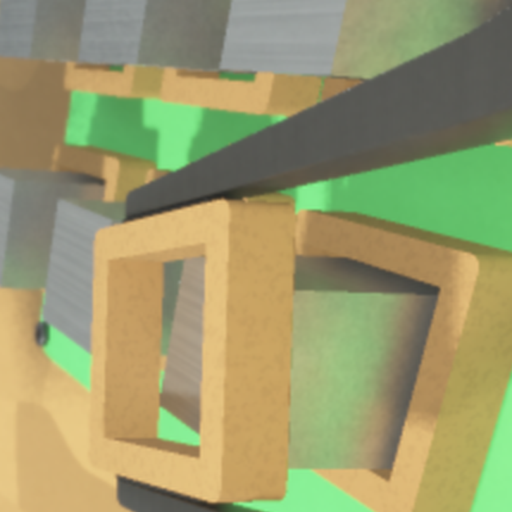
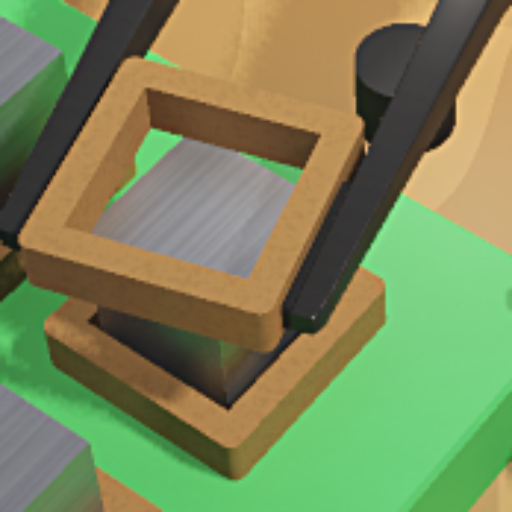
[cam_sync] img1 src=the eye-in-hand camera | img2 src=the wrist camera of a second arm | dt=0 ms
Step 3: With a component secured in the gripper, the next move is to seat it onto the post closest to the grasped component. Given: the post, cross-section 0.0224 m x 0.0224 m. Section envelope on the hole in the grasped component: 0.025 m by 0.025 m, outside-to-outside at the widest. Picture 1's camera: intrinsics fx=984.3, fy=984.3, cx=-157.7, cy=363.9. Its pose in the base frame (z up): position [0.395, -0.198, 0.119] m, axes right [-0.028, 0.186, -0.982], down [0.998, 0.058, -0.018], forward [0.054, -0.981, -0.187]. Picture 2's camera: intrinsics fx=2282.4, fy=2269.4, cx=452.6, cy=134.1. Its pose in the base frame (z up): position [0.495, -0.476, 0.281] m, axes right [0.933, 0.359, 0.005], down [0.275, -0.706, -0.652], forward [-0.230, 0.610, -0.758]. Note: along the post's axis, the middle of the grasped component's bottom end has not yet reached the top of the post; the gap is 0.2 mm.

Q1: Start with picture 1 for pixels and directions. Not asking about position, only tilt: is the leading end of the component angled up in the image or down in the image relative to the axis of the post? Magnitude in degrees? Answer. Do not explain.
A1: 0.0 degrees
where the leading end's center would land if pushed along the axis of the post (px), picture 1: [210, 351]
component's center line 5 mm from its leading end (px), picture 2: [196, 196]
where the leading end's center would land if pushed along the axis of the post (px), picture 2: [199, 221]
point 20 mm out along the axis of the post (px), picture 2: [192, 116]
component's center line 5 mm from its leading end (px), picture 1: [174, 350]
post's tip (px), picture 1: [214, 353]
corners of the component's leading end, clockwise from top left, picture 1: [148, 233], [298, 200], [288, 504], [141, 465]
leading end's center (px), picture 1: [209, 351]
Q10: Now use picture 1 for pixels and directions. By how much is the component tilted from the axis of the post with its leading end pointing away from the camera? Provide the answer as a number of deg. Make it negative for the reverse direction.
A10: 0.0
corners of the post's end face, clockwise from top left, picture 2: [82, 232], [194, 126], [325, 202], [216, 314]
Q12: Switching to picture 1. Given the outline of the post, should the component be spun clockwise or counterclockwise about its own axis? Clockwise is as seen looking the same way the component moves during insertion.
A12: clockwise
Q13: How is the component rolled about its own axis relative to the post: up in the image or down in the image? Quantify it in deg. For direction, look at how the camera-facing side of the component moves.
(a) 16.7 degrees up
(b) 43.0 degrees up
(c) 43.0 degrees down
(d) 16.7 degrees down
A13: a
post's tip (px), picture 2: [204, 217]
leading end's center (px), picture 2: [199, 220]
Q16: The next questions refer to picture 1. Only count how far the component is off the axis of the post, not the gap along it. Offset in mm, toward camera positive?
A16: -1 mm
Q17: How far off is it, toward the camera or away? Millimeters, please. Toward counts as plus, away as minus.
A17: -1 mm
